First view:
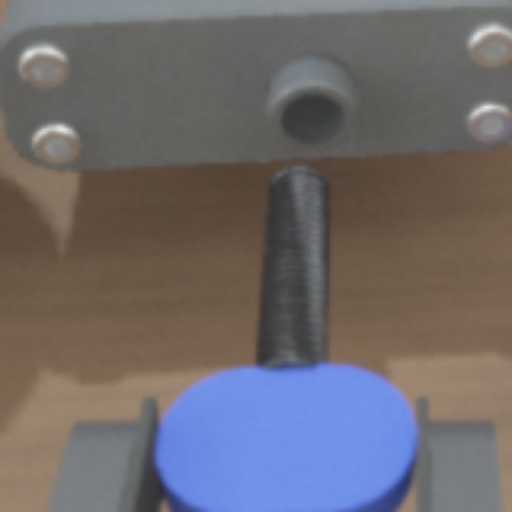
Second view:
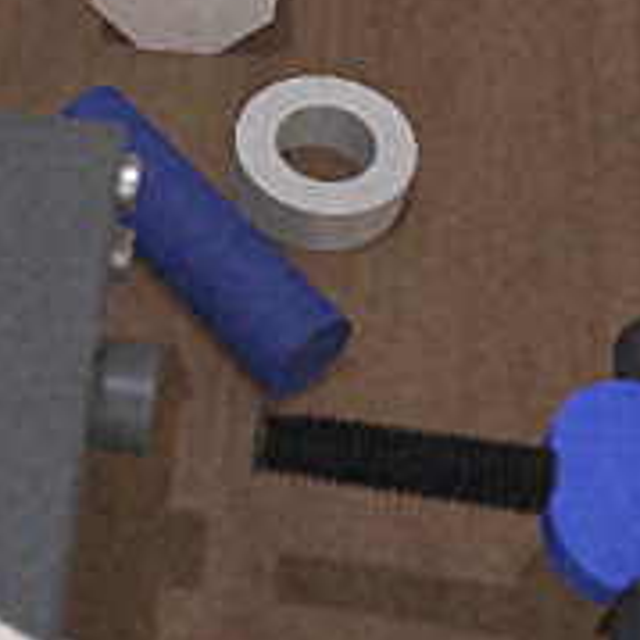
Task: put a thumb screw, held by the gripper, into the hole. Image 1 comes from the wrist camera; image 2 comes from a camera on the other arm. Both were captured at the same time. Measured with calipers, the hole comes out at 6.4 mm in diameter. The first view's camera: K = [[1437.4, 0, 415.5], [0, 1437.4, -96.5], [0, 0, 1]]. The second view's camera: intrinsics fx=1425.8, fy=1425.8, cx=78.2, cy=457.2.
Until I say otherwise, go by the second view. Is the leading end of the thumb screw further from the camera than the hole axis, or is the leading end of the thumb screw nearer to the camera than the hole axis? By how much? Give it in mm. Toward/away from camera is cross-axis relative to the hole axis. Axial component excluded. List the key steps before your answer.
The second view: tip at (256, 439), hole at (155, 402)
The first view: tip at (299, 189), hole at (313, 119)
Let g be the gap along the axis, d the offset away from the second view's camera, and s the offset downward in the second view
s ≈ 2.0 mm
In the second view it looks 8.6 mm out along the axis: 1.0 g - 0.01 d = 8.6
In the first view it looks 6.4 mm out along the axis: 0.62 g + 0.66 d + 0.42 s = 6.4
Solving: g = 8.6 mm, d = 0.3 mm
Answer: Further, 0.3 mm

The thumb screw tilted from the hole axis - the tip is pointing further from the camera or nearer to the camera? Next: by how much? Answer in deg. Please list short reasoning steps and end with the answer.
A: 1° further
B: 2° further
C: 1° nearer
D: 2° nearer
Tip at (256, 439)
30 mm back along its center line: (628, 494)
If it were straight, that would be at (625, 484)
The difference has a component of 4.0 px nearer to the camera
At about 4.32 px/mm, that's 4.0 / 4.32 = 0.9 mm
Its rear end leans asin(0.9 / 30) = 2° that way, so its tip points further from the camera
Answer: B

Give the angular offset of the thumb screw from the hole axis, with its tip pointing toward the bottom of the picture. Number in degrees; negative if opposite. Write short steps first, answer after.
Tip at (256, 439)
30 mm back along its center line: (628, 494)
If it were straight, that would be at (625, 484)
The difference has a component of 9.4 px toward the bottom of the picture
At about 12.4 px/mm, that's 9.4 / 12.4 = 0.8 mm
Its rear end leans asin(0.8 / 30) = 2° that way, so its tip points toward the top of the picture
Answer: -2
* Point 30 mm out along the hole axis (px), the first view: (319, 352)
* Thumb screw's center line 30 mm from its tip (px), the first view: (287, 450)
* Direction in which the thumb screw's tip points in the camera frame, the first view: [-0.04, -0.49, 0.87]
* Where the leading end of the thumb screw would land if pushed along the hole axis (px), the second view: (152, 426)
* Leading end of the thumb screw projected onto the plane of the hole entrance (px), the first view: (298, 131)

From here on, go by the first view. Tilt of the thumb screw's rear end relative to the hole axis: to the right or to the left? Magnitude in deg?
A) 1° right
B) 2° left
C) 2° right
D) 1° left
B
